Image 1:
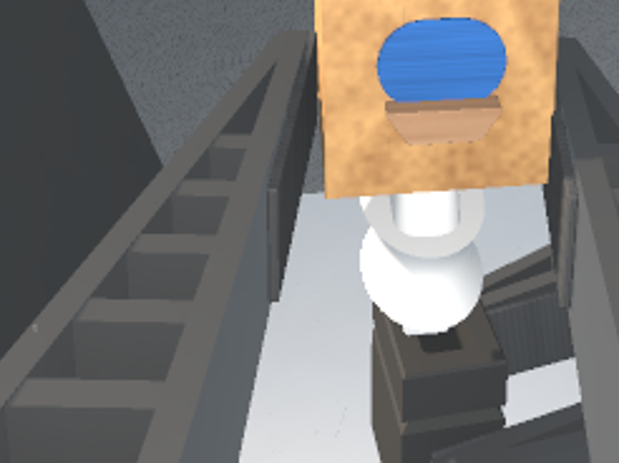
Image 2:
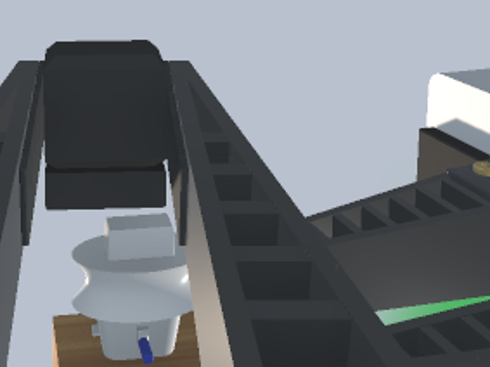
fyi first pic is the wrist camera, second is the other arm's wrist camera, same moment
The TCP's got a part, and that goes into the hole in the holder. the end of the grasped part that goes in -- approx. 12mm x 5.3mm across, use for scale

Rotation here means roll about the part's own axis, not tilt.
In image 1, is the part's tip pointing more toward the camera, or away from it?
Away

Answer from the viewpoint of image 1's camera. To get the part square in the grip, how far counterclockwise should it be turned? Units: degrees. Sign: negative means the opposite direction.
-8

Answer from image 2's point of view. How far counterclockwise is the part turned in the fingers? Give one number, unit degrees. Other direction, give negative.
-8

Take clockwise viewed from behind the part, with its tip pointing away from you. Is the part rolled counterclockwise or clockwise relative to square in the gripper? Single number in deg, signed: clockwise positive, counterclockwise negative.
-8
